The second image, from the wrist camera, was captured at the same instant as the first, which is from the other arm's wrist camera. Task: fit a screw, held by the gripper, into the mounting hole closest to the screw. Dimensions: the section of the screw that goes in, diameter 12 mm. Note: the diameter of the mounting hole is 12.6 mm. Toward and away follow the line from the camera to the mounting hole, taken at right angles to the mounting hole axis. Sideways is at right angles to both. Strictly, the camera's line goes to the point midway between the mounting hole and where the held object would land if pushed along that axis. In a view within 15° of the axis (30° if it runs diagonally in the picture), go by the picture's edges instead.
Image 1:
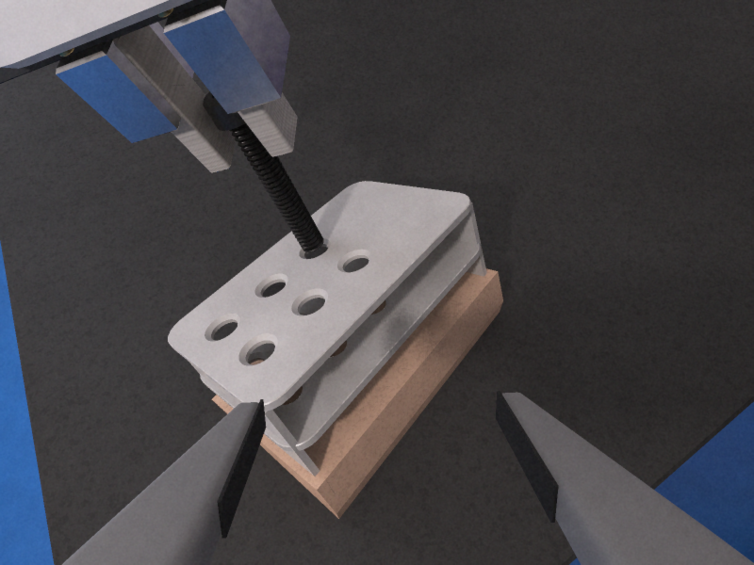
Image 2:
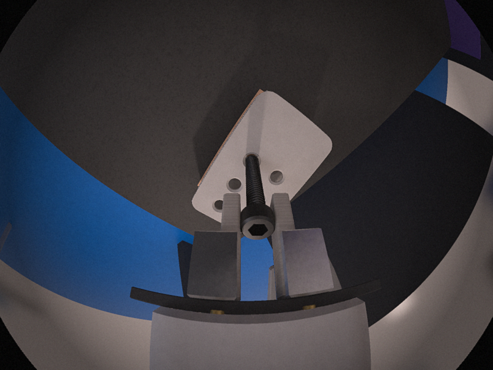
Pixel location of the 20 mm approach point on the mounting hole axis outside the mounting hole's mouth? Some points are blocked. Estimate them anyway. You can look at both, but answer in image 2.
(252, 169)

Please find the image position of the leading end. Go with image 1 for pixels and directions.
(313, 244)

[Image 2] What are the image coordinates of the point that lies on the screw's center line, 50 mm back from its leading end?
(255, 194)

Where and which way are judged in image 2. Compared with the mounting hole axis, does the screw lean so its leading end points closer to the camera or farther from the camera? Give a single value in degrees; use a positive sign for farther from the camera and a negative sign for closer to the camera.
-7.6

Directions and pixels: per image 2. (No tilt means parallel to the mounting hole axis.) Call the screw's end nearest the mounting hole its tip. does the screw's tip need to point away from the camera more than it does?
yes

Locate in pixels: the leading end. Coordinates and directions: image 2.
(251, 160)

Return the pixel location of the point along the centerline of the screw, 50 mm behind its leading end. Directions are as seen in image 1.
(263, 159)

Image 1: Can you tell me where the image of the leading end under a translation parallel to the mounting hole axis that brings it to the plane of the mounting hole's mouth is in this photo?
(314, 247)

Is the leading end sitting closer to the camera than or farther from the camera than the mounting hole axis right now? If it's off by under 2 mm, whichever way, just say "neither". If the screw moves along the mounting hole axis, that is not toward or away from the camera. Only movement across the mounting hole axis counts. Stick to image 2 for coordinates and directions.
neither

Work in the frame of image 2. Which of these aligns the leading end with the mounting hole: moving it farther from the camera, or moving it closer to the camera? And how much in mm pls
Farther, 1 mm

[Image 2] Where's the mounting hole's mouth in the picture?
(251, 161)

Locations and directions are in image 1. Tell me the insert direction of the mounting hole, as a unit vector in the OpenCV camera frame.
[0.30, 0.74, 0.60]

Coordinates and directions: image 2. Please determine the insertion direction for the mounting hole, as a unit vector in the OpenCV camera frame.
[-0.01, -0.44, 0.90]

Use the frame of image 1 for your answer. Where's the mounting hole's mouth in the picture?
(314, 248)

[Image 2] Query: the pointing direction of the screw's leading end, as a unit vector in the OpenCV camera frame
[-0.01, -0.56, 0.83]

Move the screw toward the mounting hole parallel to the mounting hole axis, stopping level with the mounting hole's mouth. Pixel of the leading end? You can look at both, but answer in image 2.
(251, 160)

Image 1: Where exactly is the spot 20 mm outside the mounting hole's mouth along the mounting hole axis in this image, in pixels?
(298, 214)

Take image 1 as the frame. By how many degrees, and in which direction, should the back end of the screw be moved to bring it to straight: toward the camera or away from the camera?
6.8°, away from the camera

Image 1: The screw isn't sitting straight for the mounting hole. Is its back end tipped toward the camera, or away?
Toward
